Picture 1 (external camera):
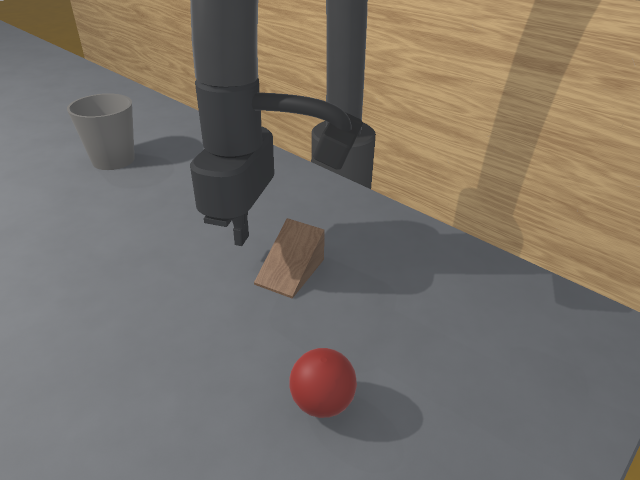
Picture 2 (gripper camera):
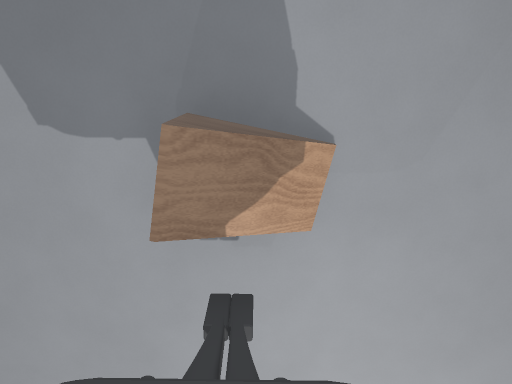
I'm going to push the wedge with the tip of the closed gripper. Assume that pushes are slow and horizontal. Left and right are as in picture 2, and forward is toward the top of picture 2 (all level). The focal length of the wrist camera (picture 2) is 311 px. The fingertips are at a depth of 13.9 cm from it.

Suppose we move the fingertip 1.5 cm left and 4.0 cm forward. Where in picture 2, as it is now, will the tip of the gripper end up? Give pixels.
(192, 218)

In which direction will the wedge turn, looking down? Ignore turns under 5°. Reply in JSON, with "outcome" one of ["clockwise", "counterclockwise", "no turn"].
{"outcome": "clockwise"}
